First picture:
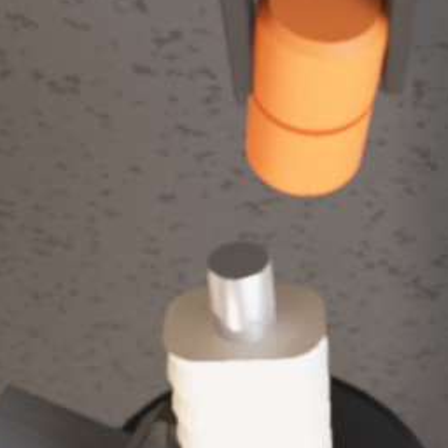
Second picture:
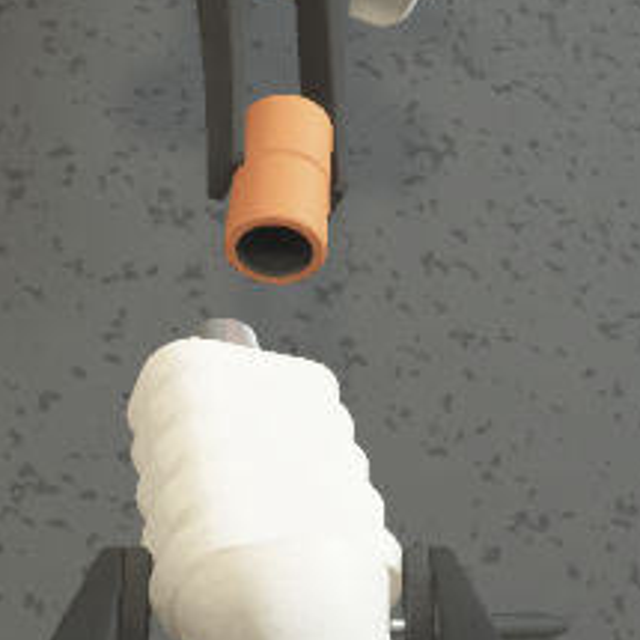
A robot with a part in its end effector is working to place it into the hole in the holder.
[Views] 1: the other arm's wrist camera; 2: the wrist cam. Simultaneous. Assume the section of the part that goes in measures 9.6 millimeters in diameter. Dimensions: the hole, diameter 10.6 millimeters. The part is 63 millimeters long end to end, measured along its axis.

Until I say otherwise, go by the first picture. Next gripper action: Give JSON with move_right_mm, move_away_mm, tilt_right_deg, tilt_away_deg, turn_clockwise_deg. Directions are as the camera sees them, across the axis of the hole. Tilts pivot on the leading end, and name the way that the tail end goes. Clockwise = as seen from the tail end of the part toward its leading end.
{"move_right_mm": 7.2, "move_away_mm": 4.8, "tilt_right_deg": -9, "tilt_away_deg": 20, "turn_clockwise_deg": 0}

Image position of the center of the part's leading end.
(238, 260)

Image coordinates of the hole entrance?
(303, 148)

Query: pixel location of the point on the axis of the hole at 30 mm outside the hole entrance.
(286, 260)

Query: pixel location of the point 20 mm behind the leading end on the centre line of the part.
(248, 358)

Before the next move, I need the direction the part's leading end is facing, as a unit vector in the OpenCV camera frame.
[-0.04, -0.80, -0.60]

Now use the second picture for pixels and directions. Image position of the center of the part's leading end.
(219, 346)

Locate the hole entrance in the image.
(274, 251)

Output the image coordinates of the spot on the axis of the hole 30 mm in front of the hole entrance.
(257, 420)

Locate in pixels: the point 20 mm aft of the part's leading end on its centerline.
(244, 448)

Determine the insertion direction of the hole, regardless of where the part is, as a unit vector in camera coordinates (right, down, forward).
[0.07, -0.63, 0.77]

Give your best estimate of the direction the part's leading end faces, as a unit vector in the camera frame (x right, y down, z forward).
[-0.18, -0.39, 0.90]

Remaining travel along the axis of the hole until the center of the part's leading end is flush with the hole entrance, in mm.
23.3 mm

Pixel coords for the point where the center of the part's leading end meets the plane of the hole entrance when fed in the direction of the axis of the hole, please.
(237, 217)

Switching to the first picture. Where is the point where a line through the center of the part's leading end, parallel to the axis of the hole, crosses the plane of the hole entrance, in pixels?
(245, 171)

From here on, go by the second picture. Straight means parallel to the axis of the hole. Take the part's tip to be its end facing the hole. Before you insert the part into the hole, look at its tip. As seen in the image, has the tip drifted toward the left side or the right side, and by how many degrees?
The left side, 13 degrees

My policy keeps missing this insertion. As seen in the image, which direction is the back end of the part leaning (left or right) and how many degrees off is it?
Right, 13 degrees
